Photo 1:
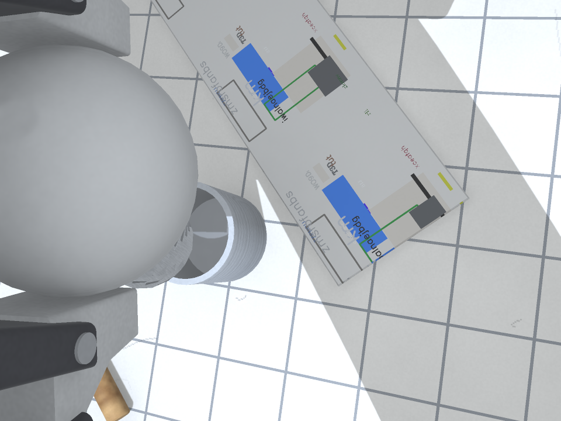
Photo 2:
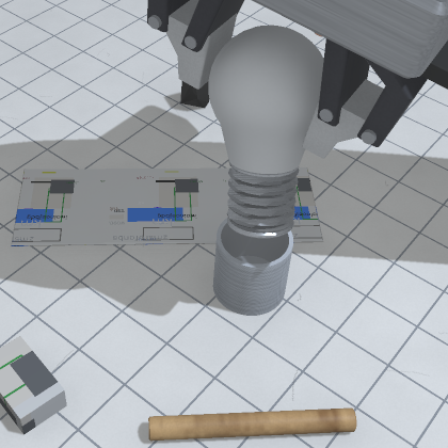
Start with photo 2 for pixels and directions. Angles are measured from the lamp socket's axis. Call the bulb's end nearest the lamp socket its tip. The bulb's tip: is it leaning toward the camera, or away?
toward
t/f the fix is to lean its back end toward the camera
true
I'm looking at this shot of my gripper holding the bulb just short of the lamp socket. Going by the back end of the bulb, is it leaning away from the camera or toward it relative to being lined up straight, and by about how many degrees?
Away from the camera, 19°
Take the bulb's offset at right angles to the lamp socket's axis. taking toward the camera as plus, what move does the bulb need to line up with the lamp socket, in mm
-5 mm
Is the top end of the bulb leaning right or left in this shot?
Left.
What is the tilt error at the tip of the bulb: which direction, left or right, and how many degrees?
Right, 3°
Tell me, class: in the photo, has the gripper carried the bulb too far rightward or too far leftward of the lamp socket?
It has carried it too far rightward.
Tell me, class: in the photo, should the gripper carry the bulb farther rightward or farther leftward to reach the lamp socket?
It should carry it farther leftward.
